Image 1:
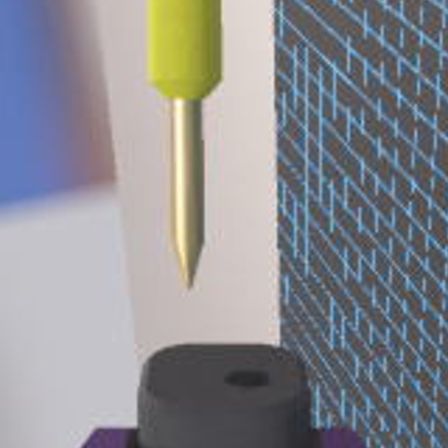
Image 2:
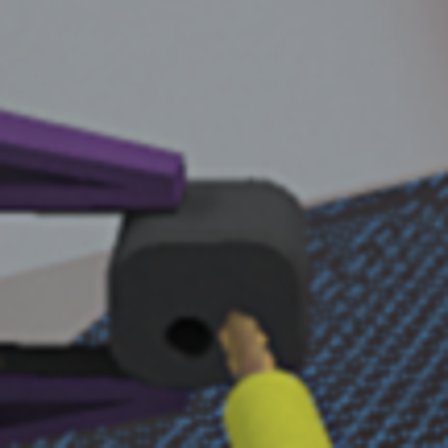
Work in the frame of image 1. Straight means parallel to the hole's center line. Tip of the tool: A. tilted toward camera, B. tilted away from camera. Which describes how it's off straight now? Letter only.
A
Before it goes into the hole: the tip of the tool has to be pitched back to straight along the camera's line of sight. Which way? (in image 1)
Away from the lens
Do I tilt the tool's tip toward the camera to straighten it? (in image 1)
No.
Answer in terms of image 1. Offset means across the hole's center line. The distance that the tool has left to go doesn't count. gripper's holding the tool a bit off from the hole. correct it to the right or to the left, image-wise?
to the right
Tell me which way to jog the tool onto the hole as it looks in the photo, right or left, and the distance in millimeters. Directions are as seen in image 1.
Right, 6.7 millimeters
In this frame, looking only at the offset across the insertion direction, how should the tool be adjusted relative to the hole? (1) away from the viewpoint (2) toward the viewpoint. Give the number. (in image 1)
2
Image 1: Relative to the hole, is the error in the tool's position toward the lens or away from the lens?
Away from the lens
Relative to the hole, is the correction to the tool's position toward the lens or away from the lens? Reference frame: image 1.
Toward the lens
